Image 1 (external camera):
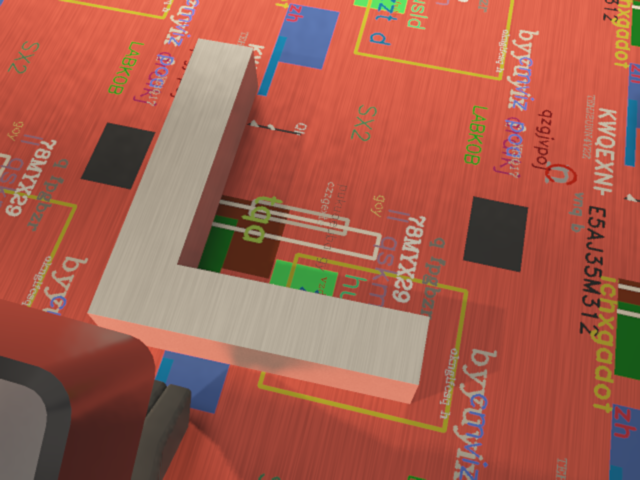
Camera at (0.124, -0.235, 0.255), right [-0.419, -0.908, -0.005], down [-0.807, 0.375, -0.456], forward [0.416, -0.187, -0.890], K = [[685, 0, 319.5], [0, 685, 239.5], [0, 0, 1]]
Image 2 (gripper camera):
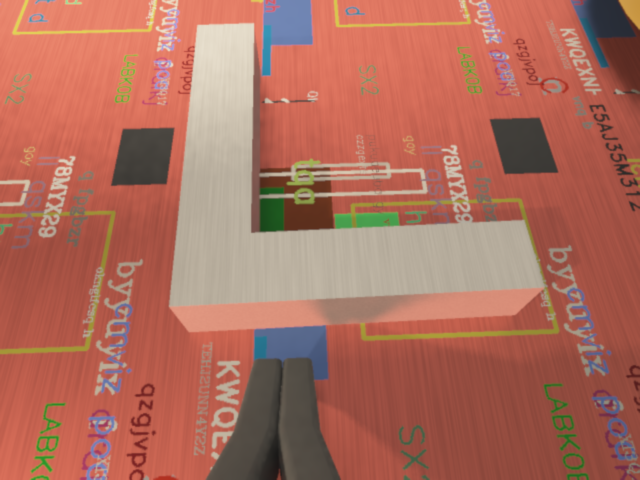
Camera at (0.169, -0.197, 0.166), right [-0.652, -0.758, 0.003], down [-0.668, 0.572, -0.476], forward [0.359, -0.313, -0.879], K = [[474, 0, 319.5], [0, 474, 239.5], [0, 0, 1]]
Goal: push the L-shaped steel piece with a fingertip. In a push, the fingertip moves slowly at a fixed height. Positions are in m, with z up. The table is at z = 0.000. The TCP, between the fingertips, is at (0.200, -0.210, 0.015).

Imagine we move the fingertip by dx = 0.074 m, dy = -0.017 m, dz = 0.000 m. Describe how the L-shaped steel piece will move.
It slides, and turns clockwise by about 25° (seen from above).
